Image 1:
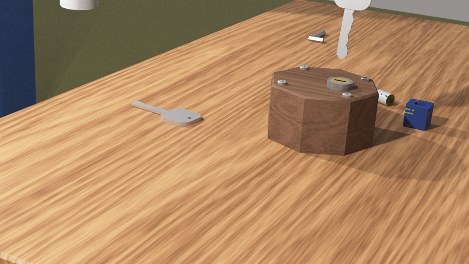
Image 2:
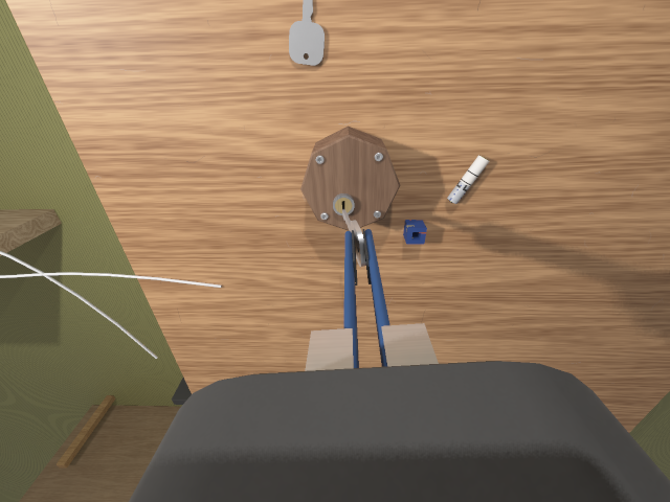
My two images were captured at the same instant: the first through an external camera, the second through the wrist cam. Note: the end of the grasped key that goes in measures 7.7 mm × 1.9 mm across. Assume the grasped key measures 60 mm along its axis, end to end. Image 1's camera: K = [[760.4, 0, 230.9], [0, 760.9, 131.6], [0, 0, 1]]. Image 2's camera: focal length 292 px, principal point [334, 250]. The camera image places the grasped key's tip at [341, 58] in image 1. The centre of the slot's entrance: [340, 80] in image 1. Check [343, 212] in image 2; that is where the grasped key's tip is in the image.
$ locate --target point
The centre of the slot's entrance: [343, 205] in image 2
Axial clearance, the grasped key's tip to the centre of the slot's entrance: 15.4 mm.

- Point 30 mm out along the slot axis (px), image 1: [345, 38]
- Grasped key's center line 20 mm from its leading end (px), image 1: [346, 29]
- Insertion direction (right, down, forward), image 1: [-0.06, 0.93, 0.36]
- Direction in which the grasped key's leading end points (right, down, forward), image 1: [-0.16, 0.97, 0.19]
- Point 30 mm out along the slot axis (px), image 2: [343, 222]
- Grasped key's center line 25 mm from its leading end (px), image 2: [350, 227]
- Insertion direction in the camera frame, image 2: [0.03, -0.52, 0.85]
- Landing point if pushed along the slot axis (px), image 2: [343, 204]
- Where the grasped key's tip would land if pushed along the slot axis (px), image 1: [338, 80]

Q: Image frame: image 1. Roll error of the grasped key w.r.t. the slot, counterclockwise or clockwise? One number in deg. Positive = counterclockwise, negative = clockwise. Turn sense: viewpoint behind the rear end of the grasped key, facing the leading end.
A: 4

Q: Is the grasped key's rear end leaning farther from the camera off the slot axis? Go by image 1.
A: Yes

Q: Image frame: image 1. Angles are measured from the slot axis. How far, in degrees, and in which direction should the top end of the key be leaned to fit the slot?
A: 4° to the left

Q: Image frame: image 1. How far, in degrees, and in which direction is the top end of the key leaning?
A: 4° to the right

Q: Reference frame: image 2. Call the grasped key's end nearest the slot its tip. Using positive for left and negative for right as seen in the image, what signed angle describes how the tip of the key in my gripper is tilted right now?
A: 11°

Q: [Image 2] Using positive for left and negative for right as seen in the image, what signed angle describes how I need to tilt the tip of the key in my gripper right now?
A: -11°
